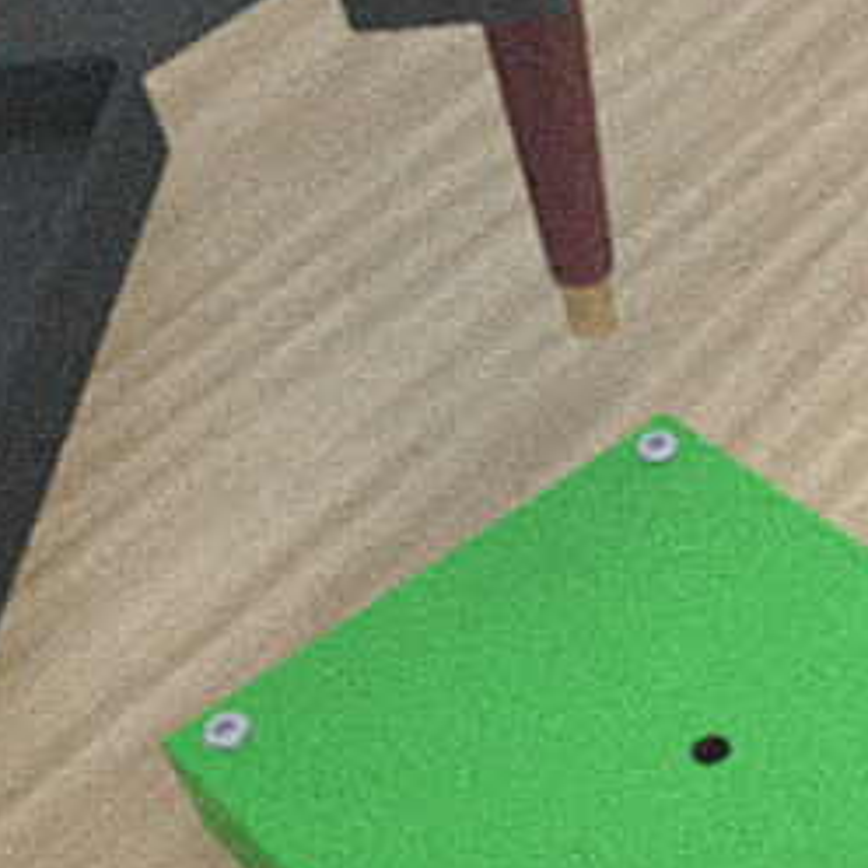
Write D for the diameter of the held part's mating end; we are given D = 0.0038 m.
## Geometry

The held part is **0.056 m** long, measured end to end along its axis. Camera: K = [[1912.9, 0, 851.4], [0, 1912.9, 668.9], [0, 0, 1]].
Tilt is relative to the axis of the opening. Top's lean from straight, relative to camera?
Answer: 3° toward the camera.
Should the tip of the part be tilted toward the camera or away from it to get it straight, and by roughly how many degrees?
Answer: Toward the camera, 3°
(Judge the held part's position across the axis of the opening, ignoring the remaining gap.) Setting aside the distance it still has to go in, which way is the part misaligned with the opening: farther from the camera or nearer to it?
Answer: Nearer
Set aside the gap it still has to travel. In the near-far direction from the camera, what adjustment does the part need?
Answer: Move it farther from the camera.
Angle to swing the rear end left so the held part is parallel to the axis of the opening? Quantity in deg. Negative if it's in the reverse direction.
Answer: 2
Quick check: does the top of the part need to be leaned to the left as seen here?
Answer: Yes.
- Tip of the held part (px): (593, 325)
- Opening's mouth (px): (710, 749)
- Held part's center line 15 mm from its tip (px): (561, 161)
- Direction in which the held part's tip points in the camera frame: [0.05, 0.64, 0.77]
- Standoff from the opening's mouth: 55.6 mm
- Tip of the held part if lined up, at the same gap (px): (610, 296)
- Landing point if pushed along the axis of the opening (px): (698, 777)
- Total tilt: 3°
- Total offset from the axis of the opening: 3.6 mm
